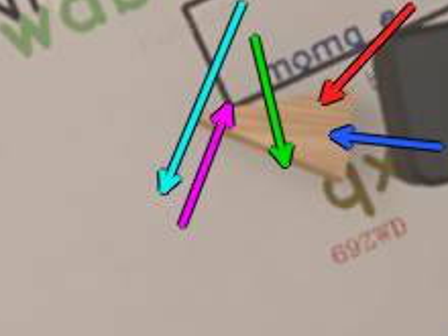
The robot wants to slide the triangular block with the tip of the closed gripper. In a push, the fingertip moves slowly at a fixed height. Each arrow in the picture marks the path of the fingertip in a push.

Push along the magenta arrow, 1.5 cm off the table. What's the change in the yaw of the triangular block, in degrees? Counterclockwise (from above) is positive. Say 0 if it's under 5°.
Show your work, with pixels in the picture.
The push goes from [182, 224] to [228, 106].
In the picture, it goes mostly up.
The center of mass is at [295, 130].
The push's line passes left of the center of mass.
Pushing up, left of the center of mass, turns it clockwise.
Answer: -36
